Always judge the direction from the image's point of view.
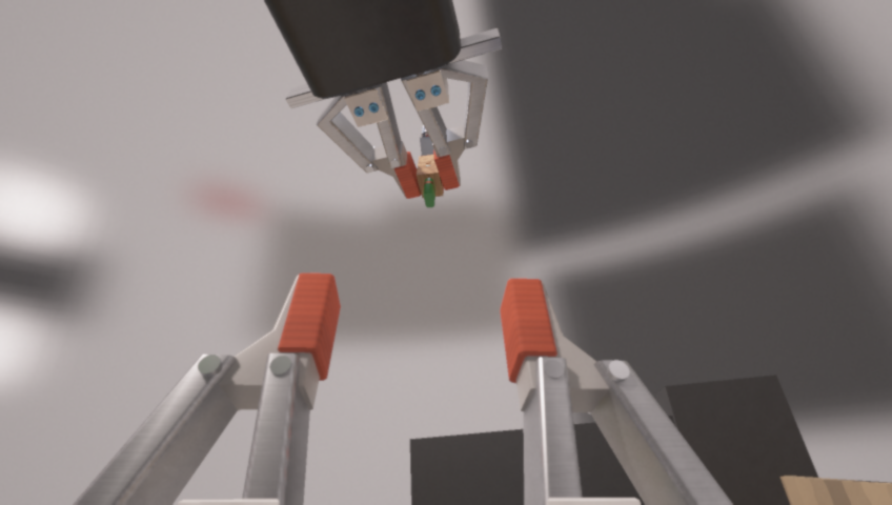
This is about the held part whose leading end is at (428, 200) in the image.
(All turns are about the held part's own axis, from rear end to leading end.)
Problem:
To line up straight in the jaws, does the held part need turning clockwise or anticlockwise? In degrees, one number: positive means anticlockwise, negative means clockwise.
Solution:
6

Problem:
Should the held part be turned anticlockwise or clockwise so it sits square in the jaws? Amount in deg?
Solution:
6° anticlockwise
